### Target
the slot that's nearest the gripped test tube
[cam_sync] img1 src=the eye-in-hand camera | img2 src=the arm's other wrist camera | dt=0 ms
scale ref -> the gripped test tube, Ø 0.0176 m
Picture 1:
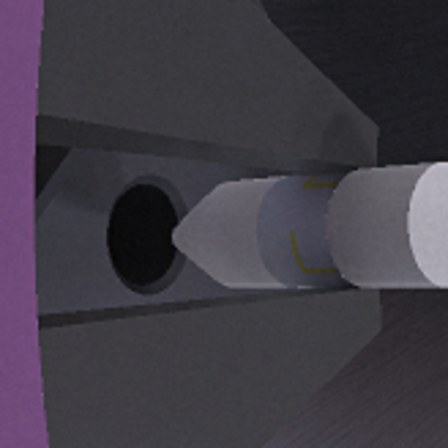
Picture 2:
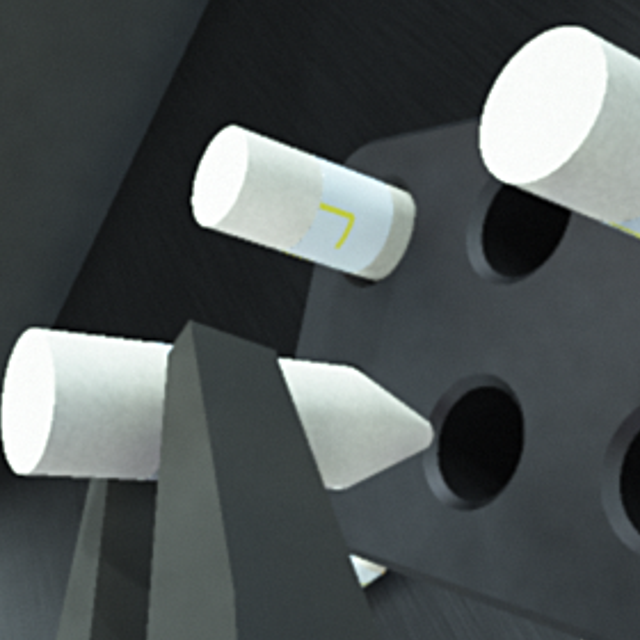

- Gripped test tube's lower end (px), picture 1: (181, 237)
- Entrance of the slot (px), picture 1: (150, 234)
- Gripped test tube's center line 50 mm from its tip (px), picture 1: (378, 227)
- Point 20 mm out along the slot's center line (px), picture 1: (220, 238)
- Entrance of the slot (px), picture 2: (470, 441)
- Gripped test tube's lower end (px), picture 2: (422, 434)
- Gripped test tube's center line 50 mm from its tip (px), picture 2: (125, 409)
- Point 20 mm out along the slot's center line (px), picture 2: (372, 418)
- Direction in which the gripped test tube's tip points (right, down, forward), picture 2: [0.86, 0.09, 0.50]
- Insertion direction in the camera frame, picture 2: [0.85, 0.20, 0.48]
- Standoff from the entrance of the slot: 0.0105 m
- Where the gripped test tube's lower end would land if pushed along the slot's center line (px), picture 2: (473, 446)
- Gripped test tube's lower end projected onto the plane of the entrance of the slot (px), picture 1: (145, 235)
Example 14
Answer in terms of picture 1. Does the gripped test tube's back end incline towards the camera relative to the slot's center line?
Yes
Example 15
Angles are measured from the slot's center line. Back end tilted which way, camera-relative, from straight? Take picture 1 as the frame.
Toward the camera.
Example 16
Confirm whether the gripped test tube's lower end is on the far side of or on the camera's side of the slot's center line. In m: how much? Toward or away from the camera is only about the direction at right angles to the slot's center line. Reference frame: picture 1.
Camera's side, 0.0011 m
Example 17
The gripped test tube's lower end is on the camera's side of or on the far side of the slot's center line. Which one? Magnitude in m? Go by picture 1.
Camera's side, 0.0011 m
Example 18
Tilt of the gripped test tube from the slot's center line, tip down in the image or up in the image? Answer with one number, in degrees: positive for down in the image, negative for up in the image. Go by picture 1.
3
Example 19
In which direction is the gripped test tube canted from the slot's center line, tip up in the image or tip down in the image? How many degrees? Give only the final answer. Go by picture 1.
Down, 3 deg
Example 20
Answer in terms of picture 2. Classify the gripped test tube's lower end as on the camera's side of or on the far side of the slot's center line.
Camera's side
